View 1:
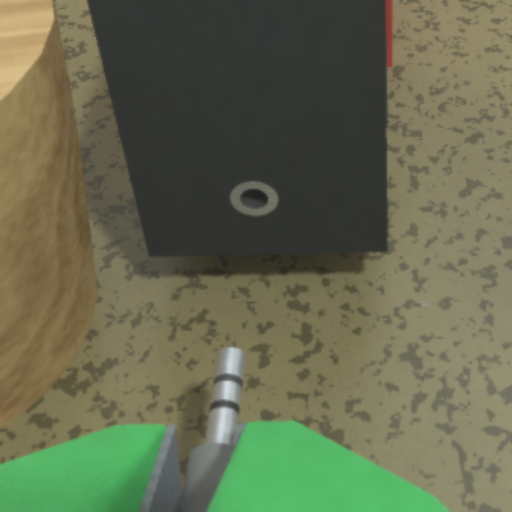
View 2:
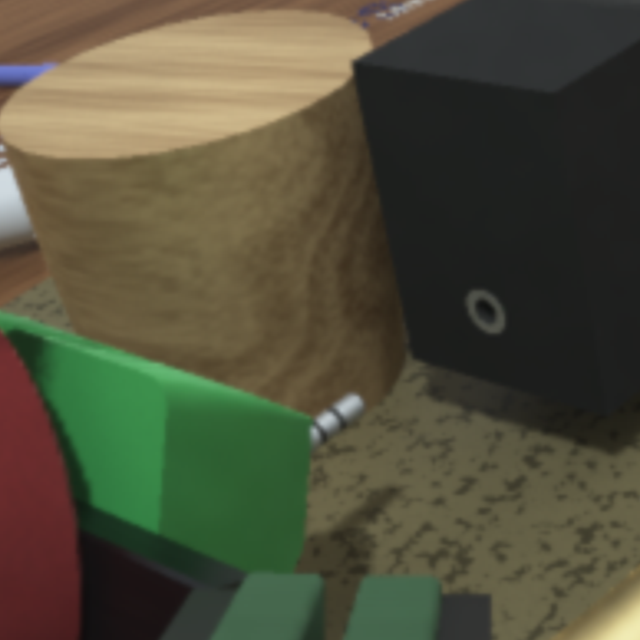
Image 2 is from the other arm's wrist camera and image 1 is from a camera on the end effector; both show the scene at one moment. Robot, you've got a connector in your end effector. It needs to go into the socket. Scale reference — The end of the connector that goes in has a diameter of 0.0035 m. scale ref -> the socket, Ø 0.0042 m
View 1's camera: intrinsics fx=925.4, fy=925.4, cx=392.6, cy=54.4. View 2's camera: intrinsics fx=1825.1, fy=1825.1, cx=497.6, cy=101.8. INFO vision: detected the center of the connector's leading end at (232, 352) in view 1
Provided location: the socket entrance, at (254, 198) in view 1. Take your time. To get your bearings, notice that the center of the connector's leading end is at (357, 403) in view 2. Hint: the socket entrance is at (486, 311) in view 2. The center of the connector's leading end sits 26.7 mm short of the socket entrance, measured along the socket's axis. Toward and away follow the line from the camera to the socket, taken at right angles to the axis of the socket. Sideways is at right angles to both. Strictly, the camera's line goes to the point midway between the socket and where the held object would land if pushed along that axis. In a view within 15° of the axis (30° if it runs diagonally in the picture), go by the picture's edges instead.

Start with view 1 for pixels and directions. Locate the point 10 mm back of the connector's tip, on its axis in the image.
(222, 426)
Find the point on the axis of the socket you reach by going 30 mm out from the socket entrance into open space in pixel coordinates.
(230, 375)
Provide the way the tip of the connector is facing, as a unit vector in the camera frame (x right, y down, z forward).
[-0.02, -0.60, 0.80]
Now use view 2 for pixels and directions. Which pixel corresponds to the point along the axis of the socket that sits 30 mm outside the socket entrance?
(341, 415)
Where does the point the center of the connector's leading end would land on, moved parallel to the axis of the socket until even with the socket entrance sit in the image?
(485, 311)
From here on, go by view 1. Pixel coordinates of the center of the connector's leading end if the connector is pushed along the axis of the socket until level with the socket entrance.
(253, 198)
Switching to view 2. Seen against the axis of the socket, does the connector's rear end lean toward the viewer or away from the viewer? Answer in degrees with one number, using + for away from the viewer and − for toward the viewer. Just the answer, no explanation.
0
